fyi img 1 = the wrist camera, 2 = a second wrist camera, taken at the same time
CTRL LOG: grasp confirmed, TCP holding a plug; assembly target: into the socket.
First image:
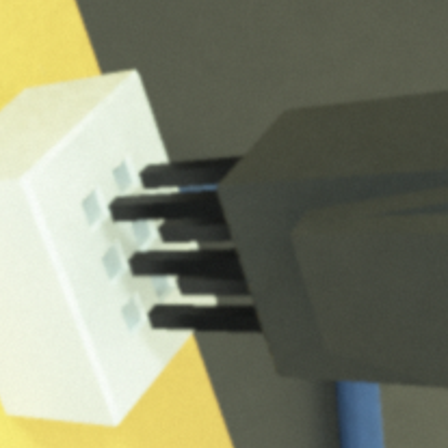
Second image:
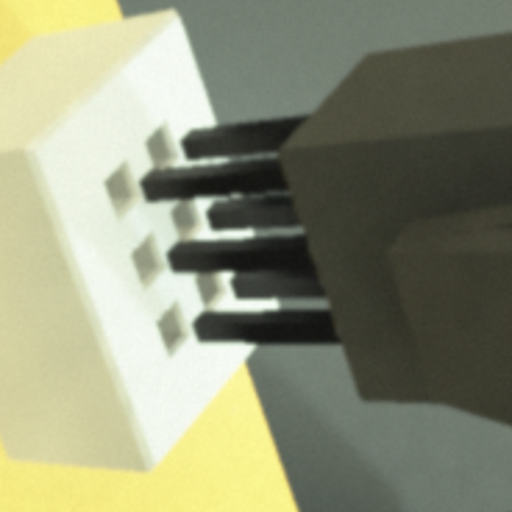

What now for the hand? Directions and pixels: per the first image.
It's lined up and straight, so push it straight in.

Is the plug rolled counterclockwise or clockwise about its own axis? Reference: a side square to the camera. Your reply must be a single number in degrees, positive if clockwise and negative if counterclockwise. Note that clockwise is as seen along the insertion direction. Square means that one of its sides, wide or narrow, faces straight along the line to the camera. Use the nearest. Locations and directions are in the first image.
-31
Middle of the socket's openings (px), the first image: [130, 246]
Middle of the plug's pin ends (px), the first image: [149, 247]
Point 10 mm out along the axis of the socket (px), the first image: [264, 242]
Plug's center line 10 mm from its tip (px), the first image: [287, 243]
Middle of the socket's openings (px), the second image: [167, 239]
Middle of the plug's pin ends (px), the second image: [194, 236]
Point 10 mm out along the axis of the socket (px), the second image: [340, 230]
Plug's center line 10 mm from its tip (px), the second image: [372, 226]
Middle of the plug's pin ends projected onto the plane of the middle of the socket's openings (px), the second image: [168, 237]
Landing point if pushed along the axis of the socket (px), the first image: [129, 247]

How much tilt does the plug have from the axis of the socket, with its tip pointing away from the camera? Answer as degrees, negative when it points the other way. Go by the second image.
0
